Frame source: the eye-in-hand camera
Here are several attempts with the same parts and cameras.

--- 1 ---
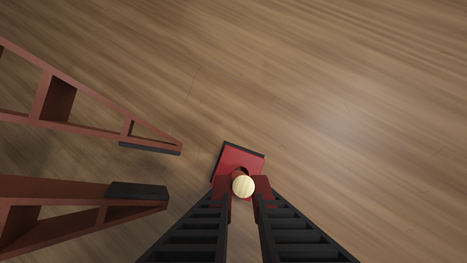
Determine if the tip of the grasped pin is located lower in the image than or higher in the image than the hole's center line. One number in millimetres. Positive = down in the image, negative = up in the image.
0.6

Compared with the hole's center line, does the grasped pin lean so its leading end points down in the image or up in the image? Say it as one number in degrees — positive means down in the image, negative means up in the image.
6

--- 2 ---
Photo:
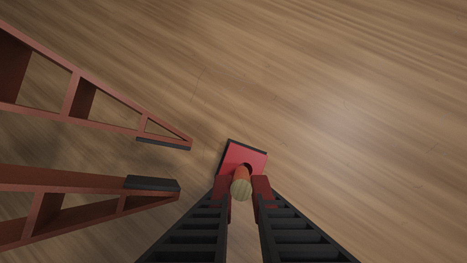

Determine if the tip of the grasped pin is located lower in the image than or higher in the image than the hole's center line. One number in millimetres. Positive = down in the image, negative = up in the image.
0.0

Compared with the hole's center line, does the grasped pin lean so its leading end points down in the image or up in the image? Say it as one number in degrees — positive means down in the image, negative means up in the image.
0

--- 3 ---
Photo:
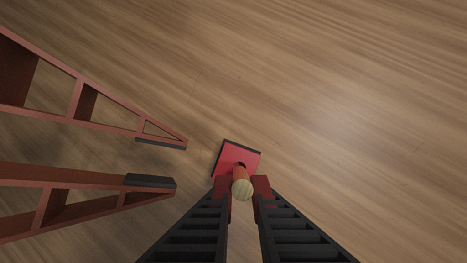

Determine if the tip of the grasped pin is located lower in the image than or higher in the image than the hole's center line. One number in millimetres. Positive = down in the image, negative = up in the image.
0.0

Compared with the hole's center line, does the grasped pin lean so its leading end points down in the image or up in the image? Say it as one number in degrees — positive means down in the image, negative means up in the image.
0

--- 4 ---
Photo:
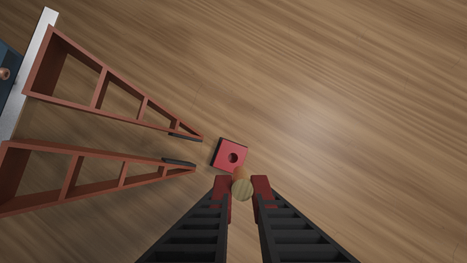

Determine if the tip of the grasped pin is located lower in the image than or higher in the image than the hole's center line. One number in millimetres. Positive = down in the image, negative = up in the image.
5.2

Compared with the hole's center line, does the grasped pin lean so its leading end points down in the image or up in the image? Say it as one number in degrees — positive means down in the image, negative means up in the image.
-1

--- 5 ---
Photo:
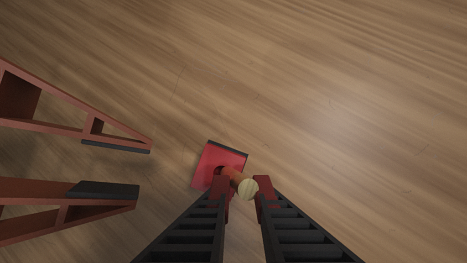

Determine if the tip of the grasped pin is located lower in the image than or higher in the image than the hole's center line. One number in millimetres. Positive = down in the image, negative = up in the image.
-1.0

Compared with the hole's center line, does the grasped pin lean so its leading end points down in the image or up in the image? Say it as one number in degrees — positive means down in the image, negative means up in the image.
0

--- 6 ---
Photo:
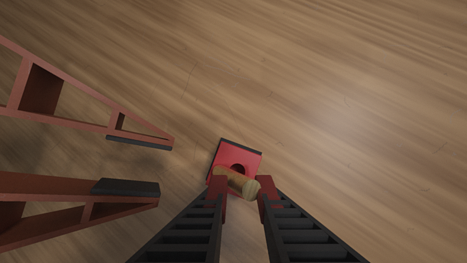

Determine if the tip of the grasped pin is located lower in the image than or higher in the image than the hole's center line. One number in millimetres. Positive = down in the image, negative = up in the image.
-0.5

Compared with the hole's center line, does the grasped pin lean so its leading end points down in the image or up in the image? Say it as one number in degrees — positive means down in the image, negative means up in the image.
-2

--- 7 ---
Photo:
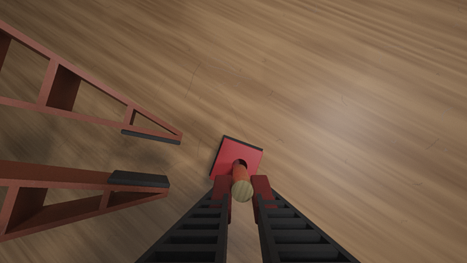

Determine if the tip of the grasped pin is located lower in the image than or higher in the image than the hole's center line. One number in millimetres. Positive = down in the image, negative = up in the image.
1.9

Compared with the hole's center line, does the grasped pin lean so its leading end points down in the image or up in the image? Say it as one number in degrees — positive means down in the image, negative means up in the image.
-2

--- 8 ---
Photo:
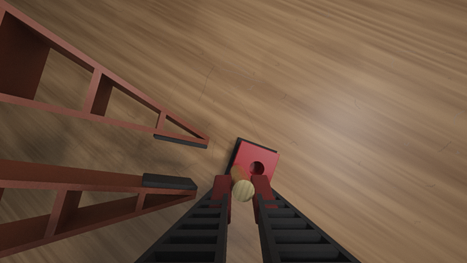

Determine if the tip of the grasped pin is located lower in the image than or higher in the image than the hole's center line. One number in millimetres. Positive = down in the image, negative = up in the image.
0.3

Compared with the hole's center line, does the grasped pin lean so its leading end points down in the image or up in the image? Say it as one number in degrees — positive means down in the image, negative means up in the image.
-1
